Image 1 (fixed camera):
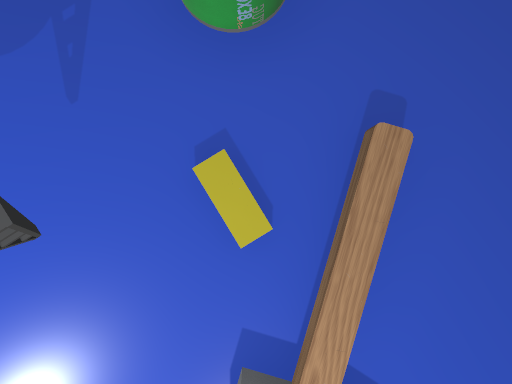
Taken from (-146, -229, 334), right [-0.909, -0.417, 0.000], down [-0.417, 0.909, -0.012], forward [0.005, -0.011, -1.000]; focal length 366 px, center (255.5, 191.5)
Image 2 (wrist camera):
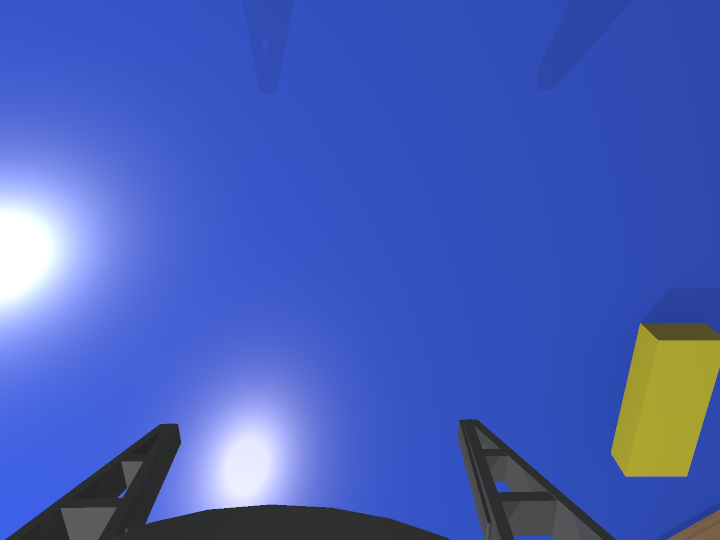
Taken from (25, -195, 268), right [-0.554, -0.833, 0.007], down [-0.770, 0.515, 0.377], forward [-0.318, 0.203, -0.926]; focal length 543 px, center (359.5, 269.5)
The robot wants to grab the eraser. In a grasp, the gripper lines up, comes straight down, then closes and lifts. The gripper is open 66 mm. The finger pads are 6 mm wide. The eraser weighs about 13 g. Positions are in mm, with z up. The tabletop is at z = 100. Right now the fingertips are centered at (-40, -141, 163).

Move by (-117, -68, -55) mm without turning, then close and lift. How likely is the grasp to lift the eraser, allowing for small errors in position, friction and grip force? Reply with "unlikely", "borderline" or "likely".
likely
